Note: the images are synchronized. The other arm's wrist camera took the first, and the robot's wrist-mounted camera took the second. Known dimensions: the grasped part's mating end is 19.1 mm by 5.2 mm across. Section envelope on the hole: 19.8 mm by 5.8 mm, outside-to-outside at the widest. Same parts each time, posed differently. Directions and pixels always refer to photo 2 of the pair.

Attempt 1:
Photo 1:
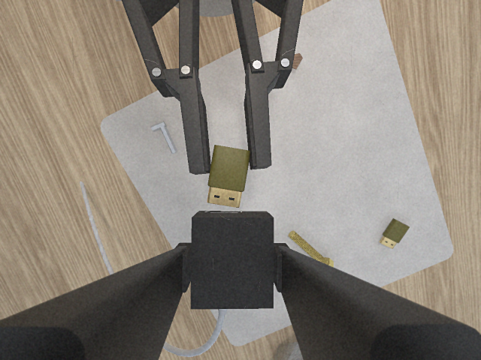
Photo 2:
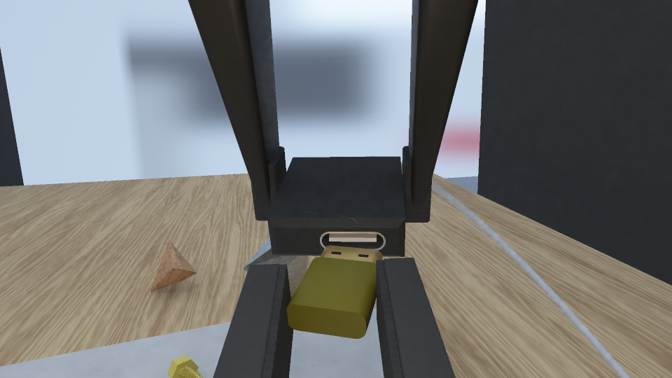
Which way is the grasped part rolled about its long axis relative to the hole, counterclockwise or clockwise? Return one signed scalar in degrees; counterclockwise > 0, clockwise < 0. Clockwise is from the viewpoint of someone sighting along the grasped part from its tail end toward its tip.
0

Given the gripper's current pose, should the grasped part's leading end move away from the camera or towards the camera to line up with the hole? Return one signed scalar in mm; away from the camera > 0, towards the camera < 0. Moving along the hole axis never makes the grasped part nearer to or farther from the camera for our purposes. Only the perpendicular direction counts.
-2

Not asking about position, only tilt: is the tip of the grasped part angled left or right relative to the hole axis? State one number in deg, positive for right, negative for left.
9

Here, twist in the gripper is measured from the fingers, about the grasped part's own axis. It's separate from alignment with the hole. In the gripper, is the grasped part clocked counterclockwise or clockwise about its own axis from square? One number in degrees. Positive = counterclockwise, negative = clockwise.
-1
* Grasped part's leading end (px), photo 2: (353, 254)

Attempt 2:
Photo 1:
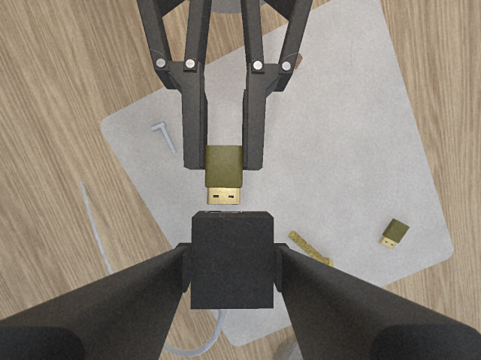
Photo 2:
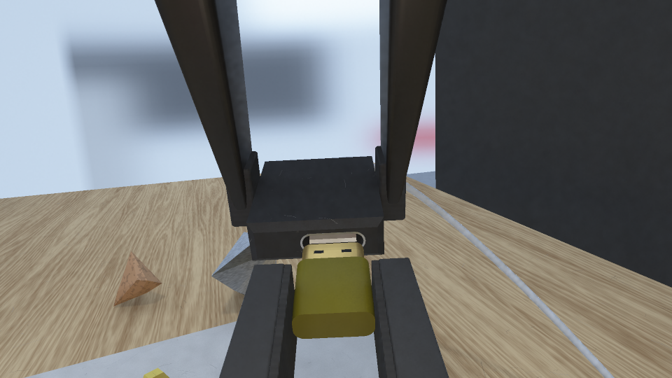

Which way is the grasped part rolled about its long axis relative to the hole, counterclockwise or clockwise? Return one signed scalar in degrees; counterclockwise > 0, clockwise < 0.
0

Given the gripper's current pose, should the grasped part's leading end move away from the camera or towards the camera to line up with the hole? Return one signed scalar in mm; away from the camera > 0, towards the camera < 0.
0

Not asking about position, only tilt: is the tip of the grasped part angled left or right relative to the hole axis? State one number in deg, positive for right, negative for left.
0

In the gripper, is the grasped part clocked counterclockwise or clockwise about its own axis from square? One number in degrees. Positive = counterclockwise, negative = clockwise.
0
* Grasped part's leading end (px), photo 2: (333, 249)

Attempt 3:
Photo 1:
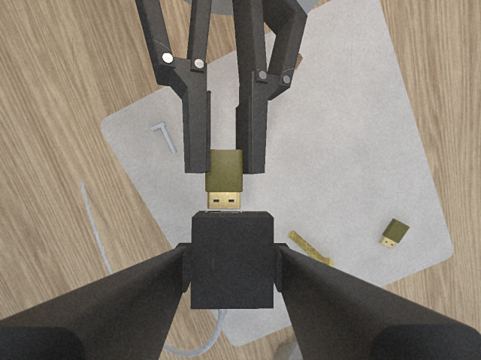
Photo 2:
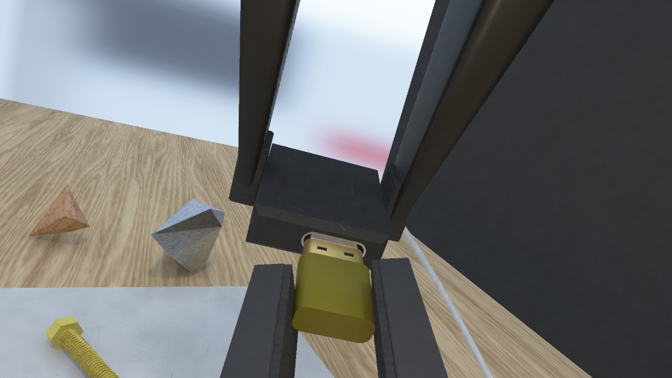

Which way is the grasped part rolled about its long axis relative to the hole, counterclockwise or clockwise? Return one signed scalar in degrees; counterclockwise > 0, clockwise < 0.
0

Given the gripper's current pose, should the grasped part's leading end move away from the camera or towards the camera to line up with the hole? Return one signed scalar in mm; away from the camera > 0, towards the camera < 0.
0

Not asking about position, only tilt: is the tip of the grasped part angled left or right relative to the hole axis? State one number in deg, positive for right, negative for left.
0

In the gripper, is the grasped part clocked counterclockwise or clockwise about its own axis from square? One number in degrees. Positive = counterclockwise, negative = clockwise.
-19
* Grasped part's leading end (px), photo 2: (333, 249)

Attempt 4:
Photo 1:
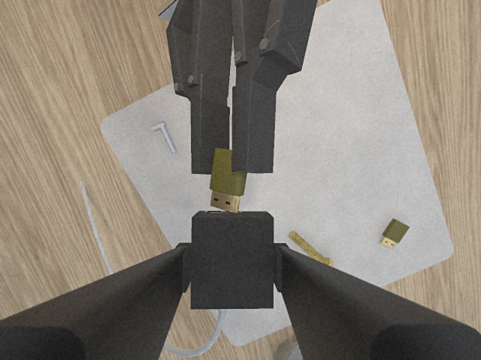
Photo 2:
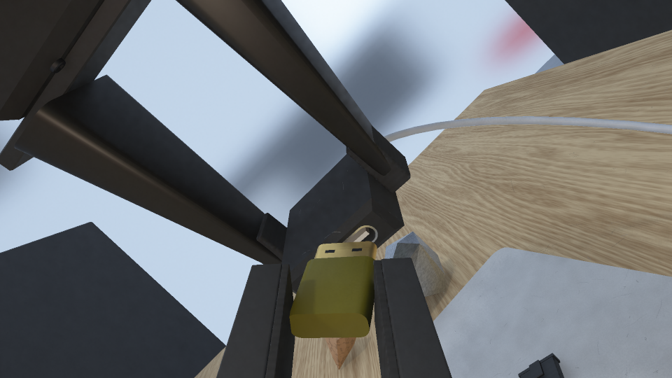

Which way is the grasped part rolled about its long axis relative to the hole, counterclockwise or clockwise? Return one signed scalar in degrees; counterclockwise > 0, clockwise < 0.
-36

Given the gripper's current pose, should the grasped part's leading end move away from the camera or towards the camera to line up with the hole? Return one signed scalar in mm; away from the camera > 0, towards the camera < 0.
1

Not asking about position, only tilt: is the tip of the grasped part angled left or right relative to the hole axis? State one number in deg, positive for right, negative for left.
10

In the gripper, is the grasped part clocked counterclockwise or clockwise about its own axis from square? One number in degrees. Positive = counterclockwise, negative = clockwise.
8
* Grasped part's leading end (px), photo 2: (347, 248)

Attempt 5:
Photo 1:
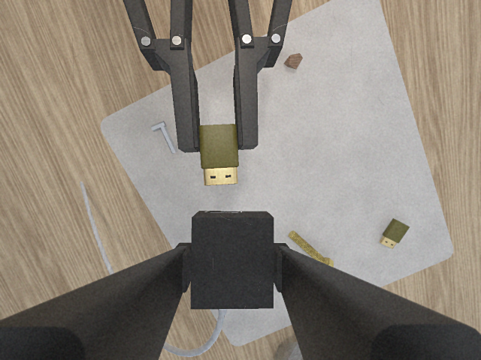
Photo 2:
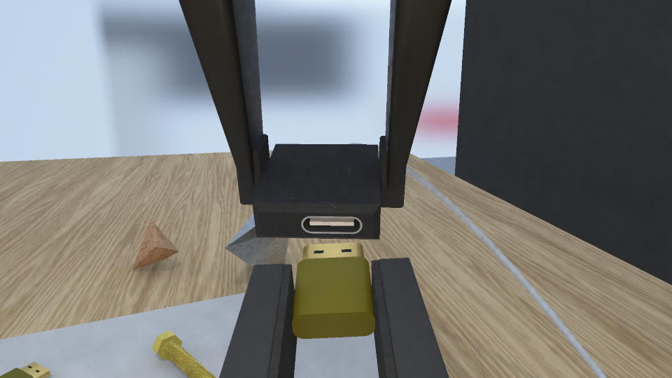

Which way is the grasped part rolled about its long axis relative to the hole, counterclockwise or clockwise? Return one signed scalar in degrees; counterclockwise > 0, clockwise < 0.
2

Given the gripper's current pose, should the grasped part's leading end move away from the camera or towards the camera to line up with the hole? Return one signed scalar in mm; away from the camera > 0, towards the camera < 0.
1

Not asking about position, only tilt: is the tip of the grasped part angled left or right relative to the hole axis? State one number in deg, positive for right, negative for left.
-4

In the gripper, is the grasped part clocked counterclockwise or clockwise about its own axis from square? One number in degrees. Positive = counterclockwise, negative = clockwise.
0
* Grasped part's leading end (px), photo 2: (333, 249)
